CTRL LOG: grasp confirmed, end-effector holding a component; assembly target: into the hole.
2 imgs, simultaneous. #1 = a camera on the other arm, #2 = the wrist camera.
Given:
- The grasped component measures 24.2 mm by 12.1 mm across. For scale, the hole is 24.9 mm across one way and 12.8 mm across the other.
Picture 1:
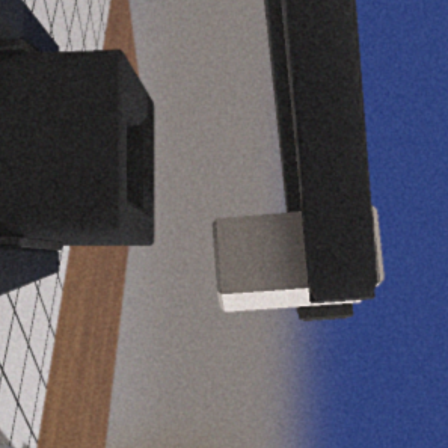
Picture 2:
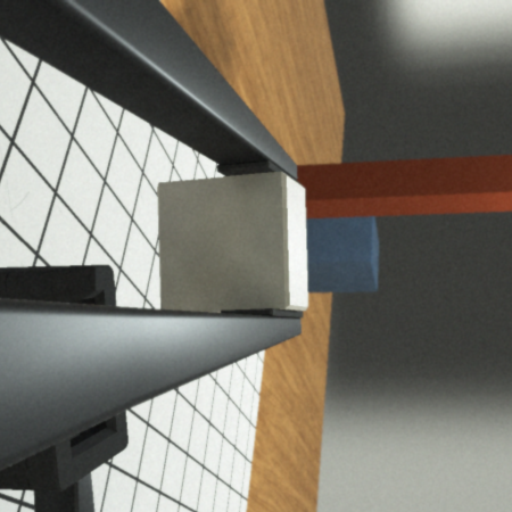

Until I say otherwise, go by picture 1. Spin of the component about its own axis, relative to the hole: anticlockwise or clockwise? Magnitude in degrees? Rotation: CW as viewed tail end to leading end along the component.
Clockwise, 9°
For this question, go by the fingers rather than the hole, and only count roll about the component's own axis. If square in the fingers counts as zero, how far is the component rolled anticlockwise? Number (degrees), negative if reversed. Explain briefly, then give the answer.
Across its leading end, its midline runs from (214, 238) to (218, 300)
Square in the fingers, that would run from (214, 238) to (218, 300)
So it's rolled about 0°
Final answer: 0
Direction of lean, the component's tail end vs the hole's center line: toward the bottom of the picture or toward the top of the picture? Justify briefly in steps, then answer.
Leading end at (216, 268)
10 mm back along its center line: (275, 264)
If it were straight, that would be at (276, 268)
The difference has a component of 4.3 px toward the top of the picture
At about 5.92 px/mm, that's 4.3 / 5.92 = 0.7 mm
Its tail end leans asin(0.7 / 10) = 4° that way, so its leading end points toward the bottom of the picture
Final answer: Up
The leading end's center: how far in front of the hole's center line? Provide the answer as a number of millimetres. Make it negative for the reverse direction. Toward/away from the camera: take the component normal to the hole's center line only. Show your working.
Picture 1: leading end at (216, 268), hole at (140, 159)
Picture 2: leading end at (172, 251), hole at (88, 370)
Let g be the gap along the axis, d the offset away from picture 1's camera, and s the offset downward in picture 1
s ≈ 17.4 mm
In picture 1 it looks 12.6 mm out along the axis: 0.99 g + 0.13 d - 0.01 s = 12.6
In picture 2 it looks -23.0 mm across the axis (down is positive): -0.96 d - 0.27 s = -23.0
Solving: g = 10.4 mm, d = 19.1 mm
Final answer: -19.1
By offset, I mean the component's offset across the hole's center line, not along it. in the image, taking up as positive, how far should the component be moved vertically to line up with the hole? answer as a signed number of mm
+17.4 mm
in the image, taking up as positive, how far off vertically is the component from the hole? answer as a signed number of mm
-17.4 mm
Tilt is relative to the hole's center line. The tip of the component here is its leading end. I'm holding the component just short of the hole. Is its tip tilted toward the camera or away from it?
Toward the camera.
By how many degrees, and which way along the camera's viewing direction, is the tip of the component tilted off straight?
2° toward the camera
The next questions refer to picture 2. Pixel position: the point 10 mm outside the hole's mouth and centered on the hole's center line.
(141, 370)
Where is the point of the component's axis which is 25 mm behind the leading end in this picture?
(295, 244)
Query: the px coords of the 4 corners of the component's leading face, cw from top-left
(157, 187), (184, 198), (187, 311), (160, 309)
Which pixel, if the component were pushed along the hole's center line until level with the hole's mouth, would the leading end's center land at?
(123, 253)
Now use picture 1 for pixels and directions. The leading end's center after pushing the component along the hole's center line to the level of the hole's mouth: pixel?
(156, 268)
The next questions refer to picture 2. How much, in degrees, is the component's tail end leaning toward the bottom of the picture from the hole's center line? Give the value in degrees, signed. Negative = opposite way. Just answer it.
-1
